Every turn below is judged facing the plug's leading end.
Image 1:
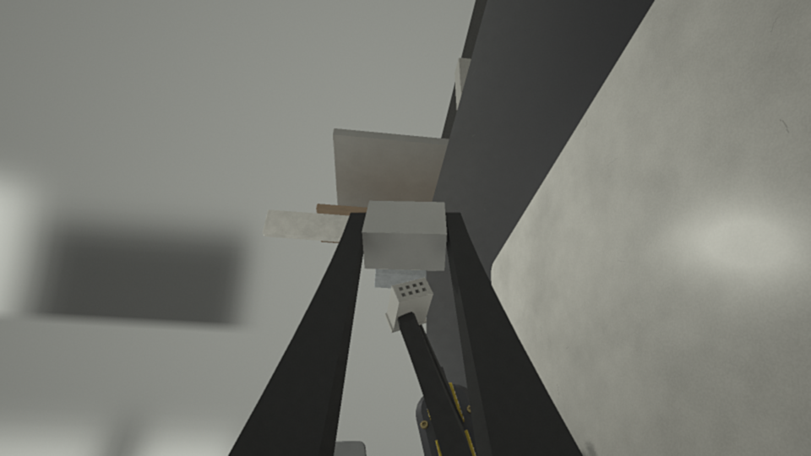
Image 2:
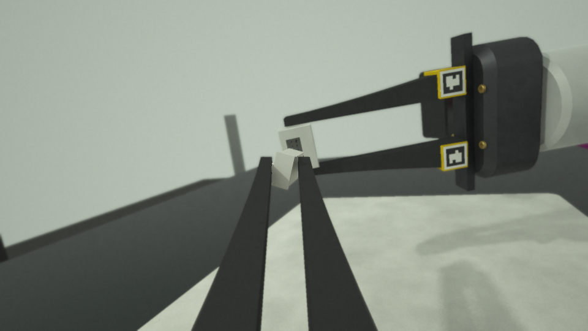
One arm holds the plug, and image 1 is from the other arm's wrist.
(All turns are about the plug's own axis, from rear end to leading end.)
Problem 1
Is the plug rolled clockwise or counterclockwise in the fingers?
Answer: counterclockwise
